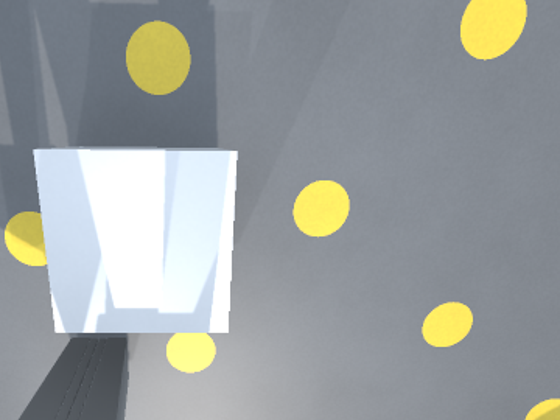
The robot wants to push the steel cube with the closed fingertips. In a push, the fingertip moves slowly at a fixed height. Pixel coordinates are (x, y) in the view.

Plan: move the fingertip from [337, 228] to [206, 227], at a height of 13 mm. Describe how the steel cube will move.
It slides along with almost no turn.
